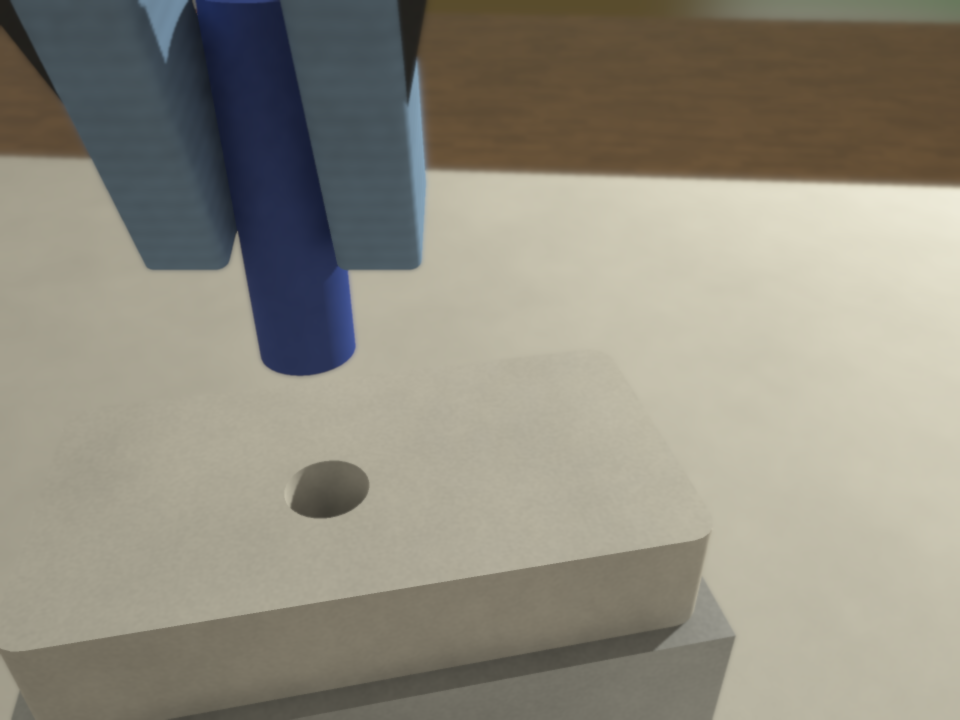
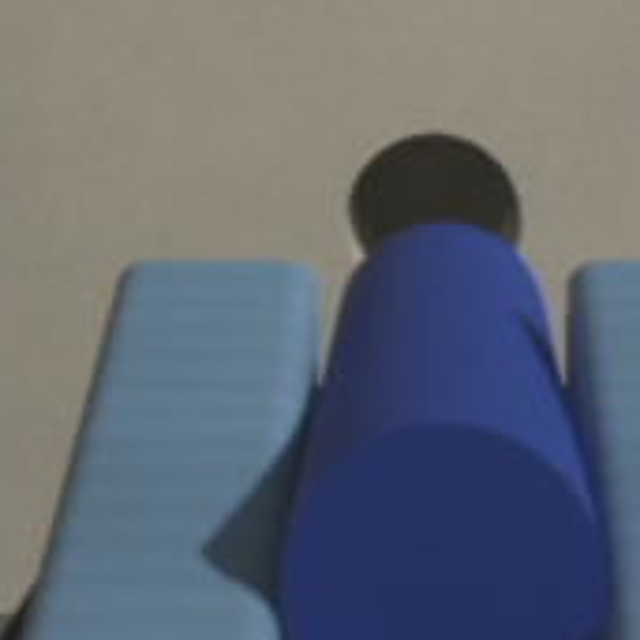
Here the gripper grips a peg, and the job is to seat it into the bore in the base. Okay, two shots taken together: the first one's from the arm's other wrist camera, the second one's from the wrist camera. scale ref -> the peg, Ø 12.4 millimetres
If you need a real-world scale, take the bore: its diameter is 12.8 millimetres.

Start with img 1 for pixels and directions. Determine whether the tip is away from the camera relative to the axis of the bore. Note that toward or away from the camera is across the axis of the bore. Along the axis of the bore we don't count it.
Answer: No
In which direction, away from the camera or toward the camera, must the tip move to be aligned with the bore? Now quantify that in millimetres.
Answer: 1.8 mm away
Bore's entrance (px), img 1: (327, 488)
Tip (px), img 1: (308, 349)
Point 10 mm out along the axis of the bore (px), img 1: (319, 437)
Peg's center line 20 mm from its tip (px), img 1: (288, 207)
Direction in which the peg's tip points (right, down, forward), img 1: [0.00, 0.83, 0.56]
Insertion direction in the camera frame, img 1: [0.00, 0.83, 0.56]
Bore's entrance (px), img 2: (433, 221)
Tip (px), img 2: (441, 326)
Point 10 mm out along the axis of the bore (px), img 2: (432, 247)
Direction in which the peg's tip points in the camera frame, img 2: [0.00, -0.01, 1.00]
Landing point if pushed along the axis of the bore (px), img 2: (441, 244)
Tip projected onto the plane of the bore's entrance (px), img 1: (329, 496)
